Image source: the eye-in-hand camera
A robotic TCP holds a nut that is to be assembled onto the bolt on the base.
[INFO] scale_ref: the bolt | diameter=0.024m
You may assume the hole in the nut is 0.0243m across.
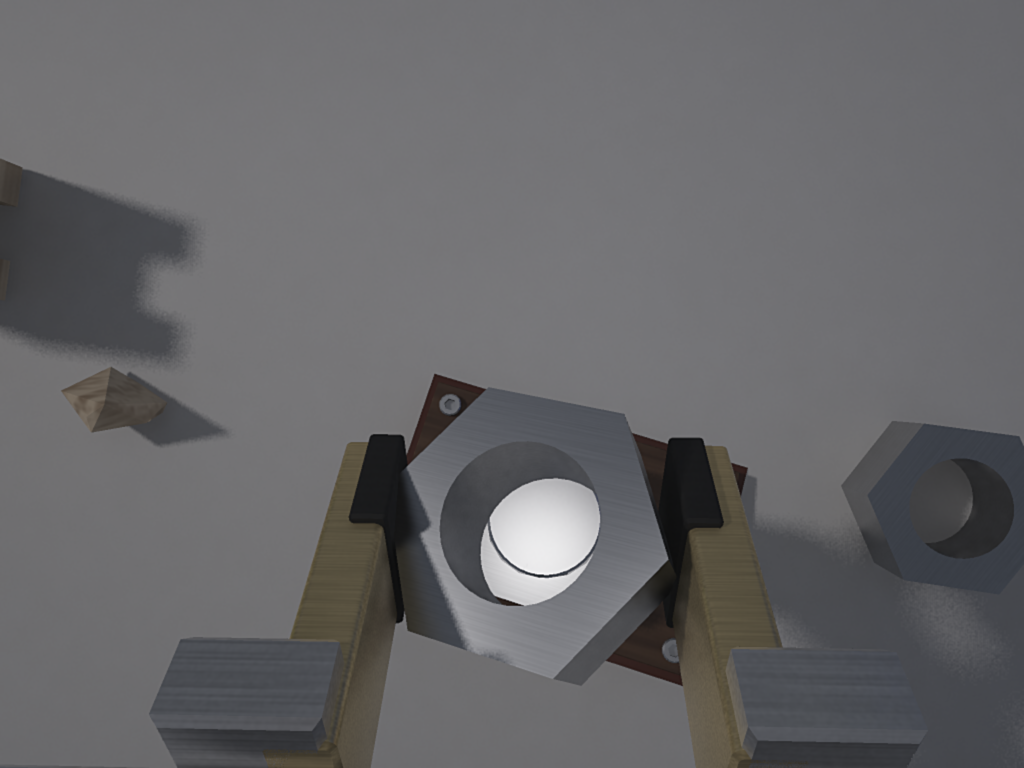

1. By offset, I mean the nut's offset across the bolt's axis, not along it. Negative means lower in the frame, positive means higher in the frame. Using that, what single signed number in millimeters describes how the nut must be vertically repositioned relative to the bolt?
+6 mm

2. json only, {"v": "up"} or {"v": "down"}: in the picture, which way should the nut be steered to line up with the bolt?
{"v": "up"}

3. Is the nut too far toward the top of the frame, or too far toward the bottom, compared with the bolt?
Too far toward the bottom

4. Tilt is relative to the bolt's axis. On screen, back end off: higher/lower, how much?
Higher, 10.8°

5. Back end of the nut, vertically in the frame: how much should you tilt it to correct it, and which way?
10.8°, down

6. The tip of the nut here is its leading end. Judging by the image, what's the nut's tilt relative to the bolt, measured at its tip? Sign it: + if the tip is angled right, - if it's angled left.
13.6°

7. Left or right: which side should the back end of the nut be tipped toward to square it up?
Right

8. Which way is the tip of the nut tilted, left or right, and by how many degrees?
Right, 13.6 degrees
